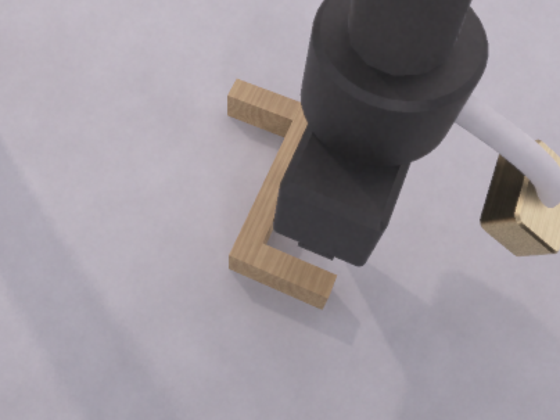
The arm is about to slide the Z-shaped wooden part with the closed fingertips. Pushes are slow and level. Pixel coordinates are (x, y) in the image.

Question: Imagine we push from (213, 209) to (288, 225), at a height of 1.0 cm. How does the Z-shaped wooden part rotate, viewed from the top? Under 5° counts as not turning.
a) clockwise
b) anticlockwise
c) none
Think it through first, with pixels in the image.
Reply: In the image, it goes mostly right.
The center of mass is at (277, 187).
The push's line passes below the center of mass.
Pushing right, below the center of mass, turns it counterclockwise.
Answer: b
